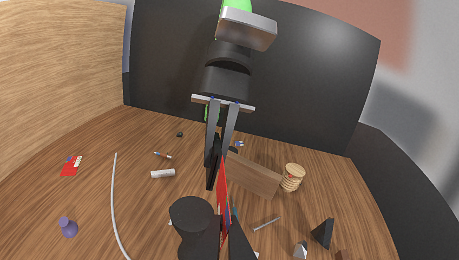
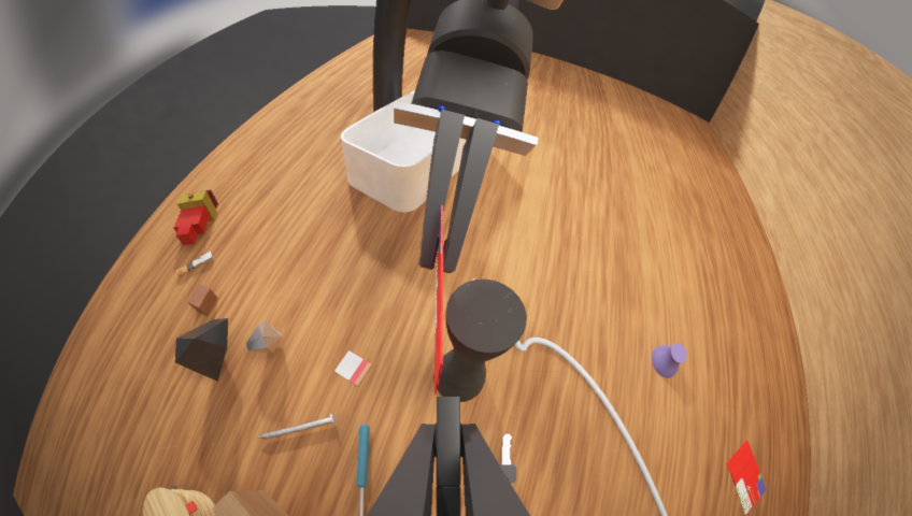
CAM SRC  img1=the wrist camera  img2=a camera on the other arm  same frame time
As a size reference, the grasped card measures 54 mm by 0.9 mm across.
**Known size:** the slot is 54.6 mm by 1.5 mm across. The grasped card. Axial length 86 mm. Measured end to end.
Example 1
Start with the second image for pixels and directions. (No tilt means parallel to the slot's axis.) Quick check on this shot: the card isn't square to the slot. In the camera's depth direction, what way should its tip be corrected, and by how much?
Away from the camera, 4°
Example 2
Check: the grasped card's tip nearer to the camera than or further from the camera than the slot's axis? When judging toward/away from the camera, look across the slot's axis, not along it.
nearer
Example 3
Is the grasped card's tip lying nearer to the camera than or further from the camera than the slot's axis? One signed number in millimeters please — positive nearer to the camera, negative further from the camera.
9.1
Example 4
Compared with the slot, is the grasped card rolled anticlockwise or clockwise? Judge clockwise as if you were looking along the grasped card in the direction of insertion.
anticlockwise
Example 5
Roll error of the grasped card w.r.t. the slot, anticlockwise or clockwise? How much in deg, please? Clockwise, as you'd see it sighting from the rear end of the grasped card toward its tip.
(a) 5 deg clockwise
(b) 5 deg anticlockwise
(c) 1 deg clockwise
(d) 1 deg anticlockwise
b
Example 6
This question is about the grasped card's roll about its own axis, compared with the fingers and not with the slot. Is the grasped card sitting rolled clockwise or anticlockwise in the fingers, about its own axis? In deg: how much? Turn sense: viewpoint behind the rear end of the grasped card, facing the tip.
clockwise, 9 deg
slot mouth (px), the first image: [213, 173]
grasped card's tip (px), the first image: [219, 173]
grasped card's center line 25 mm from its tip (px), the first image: [220, 188]
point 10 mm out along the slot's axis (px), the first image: [213, 178]
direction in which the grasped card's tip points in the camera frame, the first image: [-0.09, -0.48, 0.87]
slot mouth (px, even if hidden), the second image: [448, 405]
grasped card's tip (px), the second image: [437, 382]
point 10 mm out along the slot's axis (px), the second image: [448, 385]
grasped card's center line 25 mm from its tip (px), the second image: [438, 333]
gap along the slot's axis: 10.1 mm
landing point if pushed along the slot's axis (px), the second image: [437, 403]
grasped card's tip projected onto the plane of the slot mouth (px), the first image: [218, 168]
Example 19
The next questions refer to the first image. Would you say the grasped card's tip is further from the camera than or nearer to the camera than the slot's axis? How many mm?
nearer, 7.5 mm
